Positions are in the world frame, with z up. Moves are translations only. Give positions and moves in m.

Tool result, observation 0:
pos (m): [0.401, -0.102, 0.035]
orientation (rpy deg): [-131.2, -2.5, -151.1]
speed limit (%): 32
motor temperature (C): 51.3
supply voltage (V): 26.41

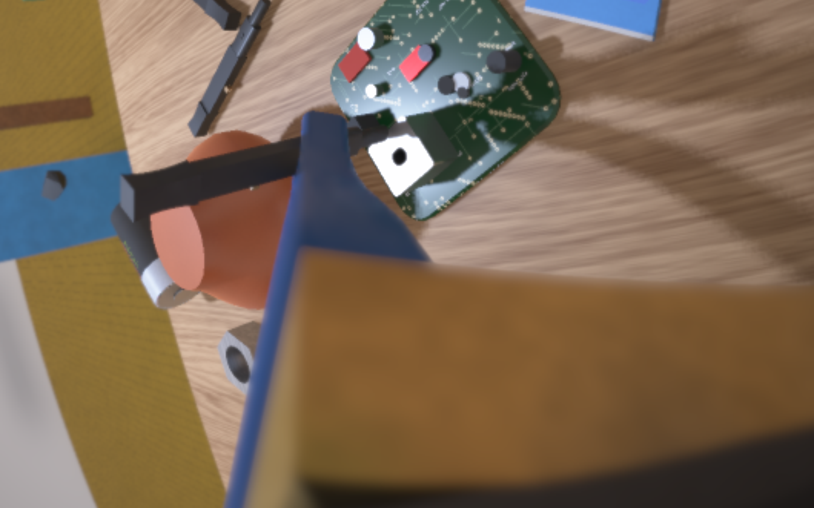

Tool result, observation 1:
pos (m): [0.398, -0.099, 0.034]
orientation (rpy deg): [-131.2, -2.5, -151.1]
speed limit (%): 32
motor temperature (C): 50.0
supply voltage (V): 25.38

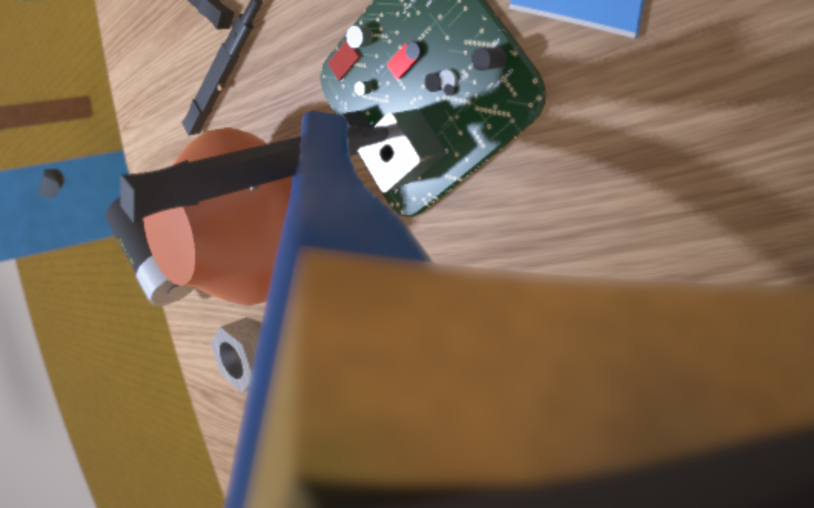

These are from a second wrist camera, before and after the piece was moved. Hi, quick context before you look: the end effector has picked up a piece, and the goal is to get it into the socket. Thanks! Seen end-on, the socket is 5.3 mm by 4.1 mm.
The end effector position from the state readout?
[0.398, -0.099, 0.034]
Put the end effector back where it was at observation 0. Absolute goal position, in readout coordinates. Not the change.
[0.401, -0.102, 0.035]
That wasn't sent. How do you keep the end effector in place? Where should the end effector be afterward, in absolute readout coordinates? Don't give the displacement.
[0.398, -0.099, 0.034]
